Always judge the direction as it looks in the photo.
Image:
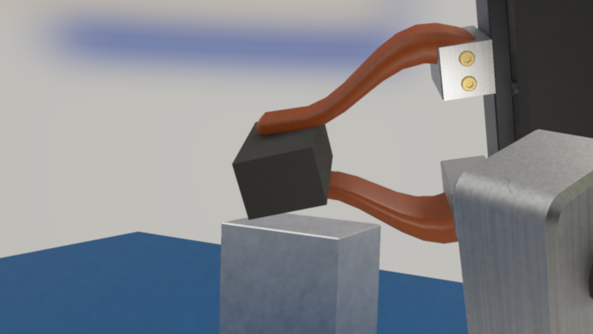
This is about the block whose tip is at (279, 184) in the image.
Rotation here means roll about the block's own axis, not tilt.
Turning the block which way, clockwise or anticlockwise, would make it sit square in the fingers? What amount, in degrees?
Clockwise, 4 deg

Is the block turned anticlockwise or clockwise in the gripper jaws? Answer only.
Anticlockwise
